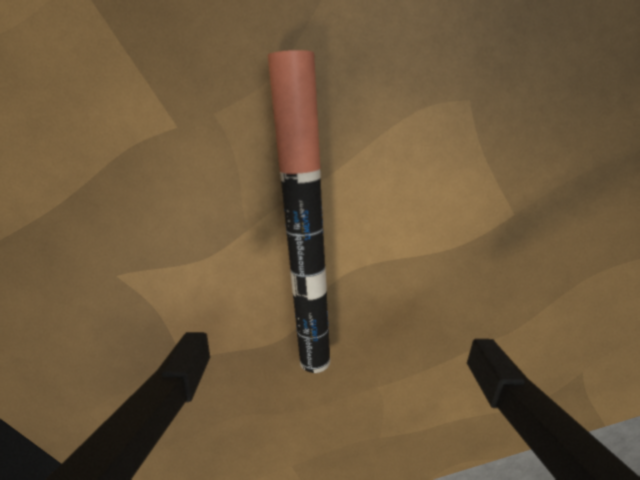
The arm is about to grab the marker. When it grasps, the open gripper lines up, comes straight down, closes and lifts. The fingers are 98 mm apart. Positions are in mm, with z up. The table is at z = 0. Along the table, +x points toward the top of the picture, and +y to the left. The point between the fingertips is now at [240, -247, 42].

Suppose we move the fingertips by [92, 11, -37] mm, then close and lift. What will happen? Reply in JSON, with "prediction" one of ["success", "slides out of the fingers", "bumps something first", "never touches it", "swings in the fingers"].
{"prediction": "success"}
